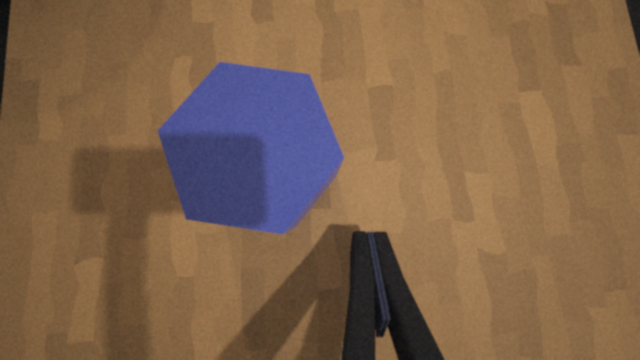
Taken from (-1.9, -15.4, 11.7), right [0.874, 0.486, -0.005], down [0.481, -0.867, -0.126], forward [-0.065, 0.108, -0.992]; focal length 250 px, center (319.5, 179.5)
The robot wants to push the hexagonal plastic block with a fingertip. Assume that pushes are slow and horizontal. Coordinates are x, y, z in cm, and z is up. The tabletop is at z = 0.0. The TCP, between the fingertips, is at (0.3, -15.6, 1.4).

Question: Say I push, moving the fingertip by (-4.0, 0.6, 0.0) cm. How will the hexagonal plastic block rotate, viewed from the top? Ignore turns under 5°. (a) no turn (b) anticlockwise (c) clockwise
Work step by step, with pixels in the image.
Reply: The push goes from (368, 242) to (290, 181).
In the image, it goes mostly left.
The center of mass is at (264, 158). Projected to the push's height, it's at (268, 161).
The push's line passes through the center of mass.
Pushing left, through the center of mass, slides it with almost no turn.
Answer: a

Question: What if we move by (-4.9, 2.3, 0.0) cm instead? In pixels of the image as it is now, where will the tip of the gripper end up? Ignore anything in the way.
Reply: (290, 136)
